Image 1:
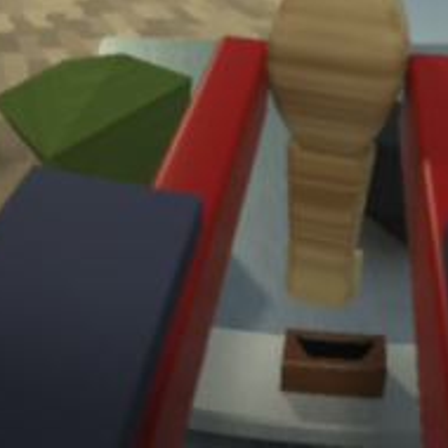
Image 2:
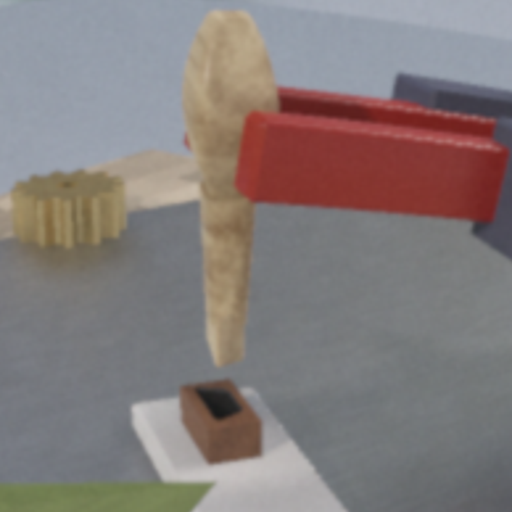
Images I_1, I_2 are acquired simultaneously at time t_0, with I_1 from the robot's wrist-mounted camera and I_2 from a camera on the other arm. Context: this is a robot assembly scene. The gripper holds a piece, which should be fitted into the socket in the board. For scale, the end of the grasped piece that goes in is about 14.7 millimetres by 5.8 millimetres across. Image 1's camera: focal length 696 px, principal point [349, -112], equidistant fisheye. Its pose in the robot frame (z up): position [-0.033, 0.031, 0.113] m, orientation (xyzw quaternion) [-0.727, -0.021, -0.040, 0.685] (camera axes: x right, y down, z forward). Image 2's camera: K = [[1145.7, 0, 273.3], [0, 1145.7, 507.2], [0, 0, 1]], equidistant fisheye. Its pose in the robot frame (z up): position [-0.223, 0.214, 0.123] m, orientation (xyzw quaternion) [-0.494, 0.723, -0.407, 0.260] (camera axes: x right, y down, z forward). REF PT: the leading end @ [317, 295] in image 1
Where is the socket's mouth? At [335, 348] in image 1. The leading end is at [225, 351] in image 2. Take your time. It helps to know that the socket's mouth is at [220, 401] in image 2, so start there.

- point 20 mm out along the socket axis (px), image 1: [343, 271]
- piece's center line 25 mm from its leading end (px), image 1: [327, 185]
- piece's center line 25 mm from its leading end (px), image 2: [227, 231]
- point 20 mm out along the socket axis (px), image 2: [220, 312]
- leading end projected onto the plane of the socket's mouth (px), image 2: [225, 411]
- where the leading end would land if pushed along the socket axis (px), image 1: [313, 345]
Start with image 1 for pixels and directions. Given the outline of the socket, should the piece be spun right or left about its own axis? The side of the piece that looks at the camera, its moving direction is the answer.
right
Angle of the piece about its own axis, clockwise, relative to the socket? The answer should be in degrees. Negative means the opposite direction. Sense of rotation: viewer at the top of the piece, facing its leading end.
+10
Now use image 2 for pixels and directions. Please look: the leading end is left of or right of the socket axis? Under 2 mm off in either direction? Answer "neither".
neither
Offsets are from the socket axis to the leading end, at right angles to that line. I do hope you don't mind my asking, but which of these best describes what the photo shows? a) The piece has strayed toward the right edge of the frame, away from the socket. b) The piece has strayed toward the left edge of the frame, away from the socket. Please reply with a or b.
a
